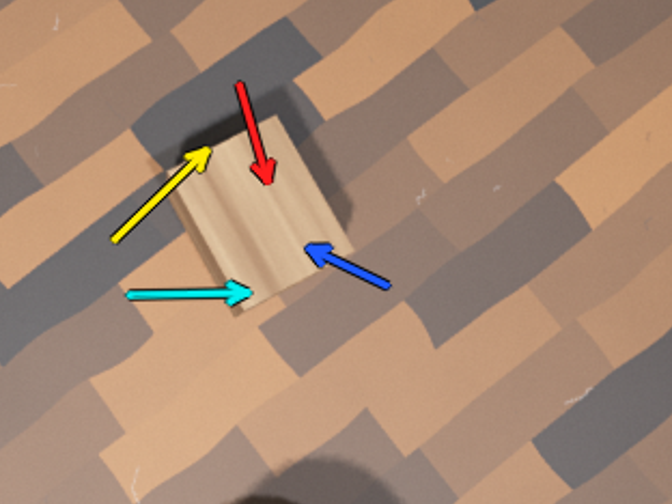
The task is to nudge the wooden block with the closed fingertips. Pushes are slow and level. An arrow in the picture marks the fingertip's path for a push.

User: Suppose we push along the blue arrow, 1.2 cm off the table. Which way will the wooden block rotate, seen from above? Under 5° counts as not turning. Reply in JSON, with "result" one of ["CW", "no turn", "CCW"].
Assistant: {"result": "no turn"}

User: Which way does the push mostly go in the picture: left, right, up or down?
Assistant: left

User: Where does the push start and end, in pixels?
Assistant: From [386, 285] to [309, 248]
